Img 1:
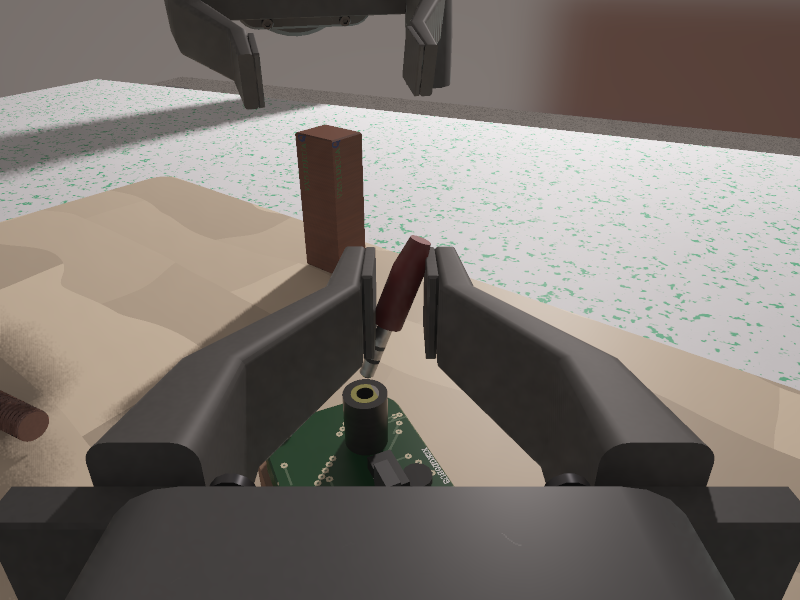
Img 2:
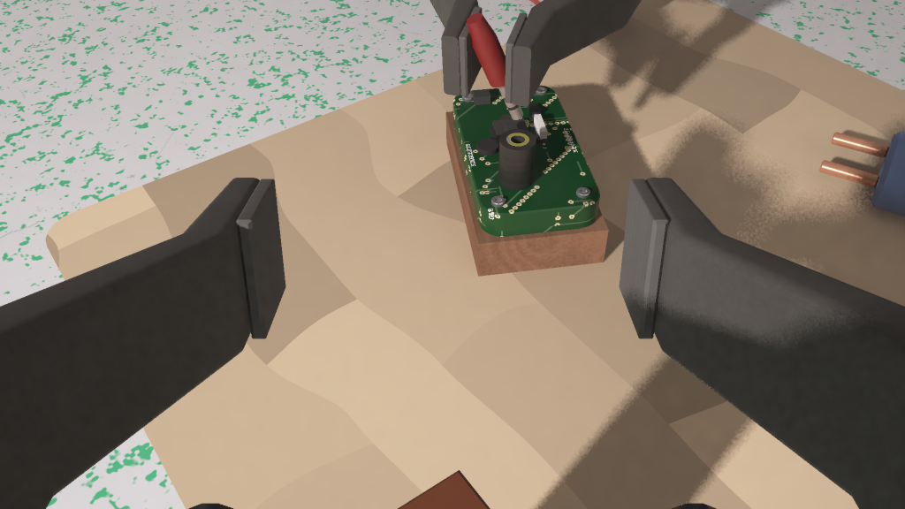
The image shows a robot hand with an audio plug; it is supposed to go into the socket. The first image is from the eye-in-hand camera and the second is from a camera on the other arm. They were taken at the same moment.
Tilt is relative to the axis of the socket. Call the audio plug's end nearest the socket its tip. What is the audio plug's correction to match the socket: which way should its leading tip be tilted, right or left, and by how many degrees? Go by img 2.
Left, 22 degrees
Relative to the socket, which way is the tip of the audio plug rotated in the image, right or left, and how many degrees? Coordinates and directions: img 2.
Right, 22 degrees
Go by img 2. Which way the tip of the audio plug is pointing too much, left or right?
It points too much to the right.
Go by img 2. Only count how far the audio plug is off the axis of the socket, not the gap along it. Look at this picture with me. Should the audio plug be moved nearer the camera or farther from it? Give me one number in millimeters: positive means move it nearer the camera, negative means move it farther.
+1.5 mm
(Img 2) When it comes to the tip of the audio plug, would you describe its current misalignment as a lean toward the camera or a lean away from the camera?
Away
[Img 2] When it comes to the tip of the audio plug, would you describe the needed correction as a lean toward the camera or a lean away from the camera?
Toward
